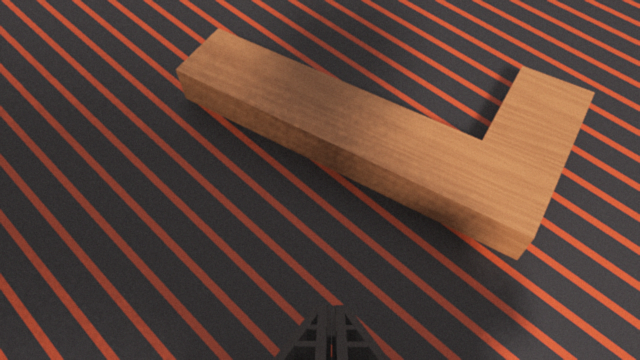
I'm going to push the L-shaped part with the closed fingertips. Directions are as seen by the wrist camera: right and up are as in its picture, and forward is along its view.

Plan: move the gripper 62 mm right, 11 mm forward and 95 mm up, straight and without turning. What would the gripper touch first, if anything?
Nothing
